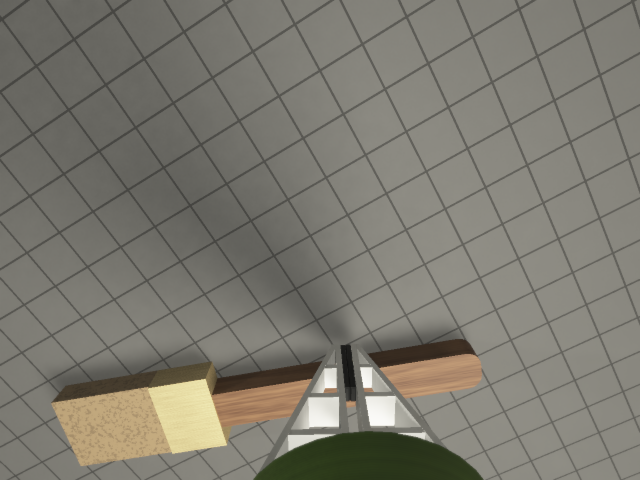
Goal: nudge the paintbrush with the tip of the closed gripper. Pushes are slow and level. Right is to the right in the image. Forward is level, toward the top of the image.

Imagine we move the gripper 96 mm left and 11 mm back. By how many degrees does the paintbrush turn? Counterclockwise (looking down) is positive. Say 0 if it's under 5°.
0

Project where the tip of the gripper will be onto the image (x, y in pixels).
[128, 373]
